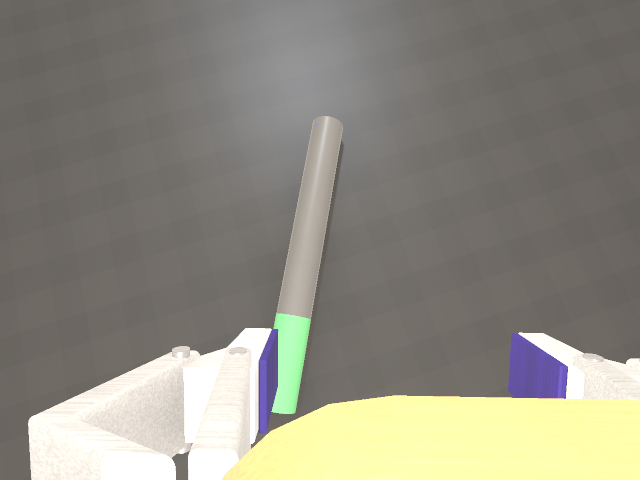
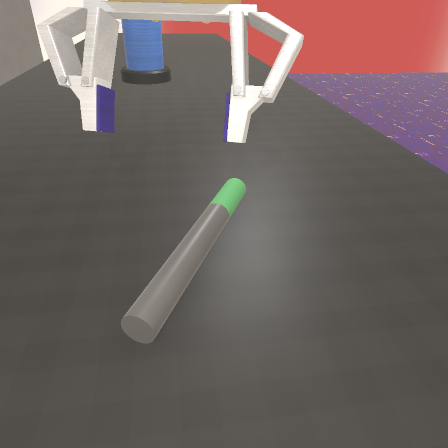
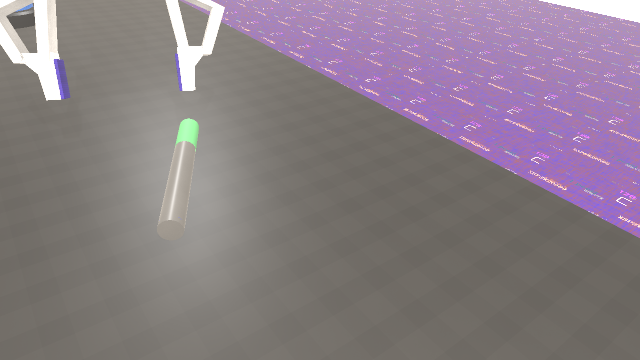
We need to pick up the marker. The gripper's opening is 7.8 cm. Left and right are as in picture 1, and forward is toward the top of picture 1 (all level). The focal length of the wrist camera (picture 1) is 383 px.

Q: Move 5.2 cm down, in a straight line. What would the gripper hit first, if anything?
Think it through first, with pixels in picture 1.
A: Path of the gripper's tip: (393, 359) to (373, 354)
Height above the table: 5.1 cm to -0.1 cm
After 3.3 cm, a finger hits the marker at (281, 377).
Answer: The marker

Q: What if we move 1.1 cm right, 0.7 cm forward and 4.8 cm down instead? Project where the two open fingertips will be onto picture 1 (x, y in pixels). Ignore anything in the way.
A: (313, 338) and (481, 341)

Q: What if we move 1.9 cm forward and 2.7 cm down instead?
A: (286, 307) and (472, 310)
